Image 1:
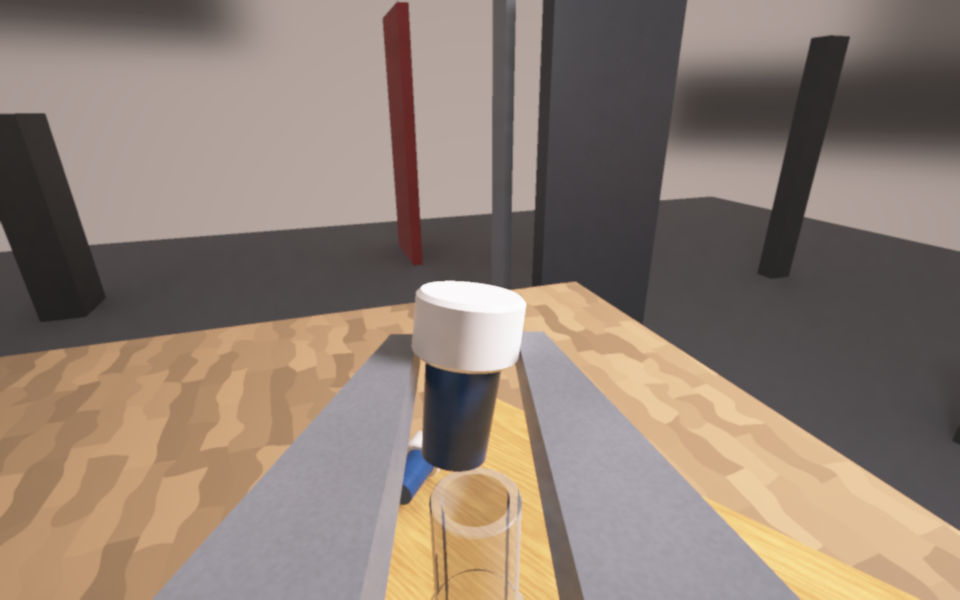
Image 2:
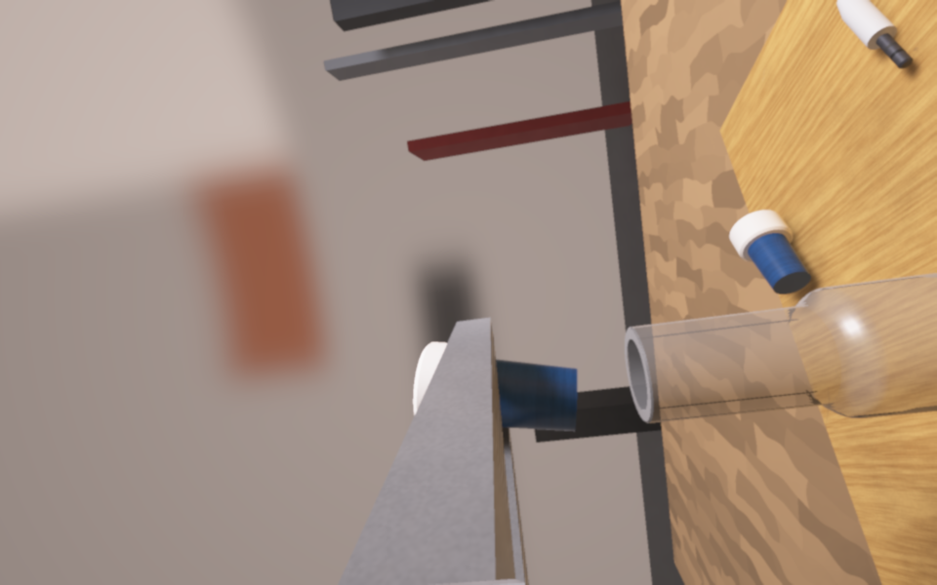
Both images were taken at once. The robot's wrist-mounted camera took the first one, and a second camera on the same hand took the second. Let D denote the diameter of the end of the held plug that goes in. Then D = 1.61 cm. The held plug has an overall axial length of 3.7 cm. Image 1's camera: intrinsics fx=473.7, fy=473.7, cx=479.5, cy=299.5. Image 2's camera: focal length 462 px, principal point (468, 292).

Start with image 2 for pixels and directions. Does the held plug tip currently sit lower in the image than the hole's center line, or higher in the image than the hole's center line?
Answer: lower
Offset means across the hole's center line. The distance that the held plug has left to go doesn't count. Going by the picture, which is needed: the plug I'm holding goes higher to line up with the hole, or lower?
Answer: higher
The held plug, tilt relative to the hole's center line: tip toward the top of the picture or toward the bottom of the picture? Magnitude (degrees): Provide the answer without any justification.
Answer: down, 11°
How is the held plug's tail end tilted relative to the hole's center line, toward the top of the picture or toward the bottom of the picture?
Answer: up
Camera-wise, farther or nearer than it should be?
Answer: Farther
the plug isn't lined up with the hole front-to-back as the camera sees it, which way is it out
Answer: back, away from the camera
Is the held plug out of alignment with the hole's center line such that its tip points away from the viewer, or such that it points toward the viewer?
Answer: toward
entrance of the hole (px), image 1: (475, 498)
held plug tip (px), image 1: (453, 452)
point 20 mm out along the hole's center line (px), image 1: (474, 428)
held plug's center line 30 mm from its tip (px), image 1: (468, 323)
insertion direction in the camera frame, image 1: [0.01, 0.92, 0.38]
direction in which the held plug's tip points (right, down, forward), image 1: [-0.11, 0.97, 0.23]
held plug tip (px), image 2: (575, 399)
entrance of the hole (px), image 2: (636, 374)
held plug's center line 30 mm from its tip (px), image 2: (452, 388)
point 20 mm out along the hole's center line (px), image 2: (549, 384)
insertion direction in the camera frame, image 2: [0.98, -0.14, -0.11]
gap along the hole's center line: 14 mm
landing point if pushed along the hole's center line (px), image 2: (637, 392)
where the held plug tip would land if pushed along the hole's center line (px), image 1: (455, 501)
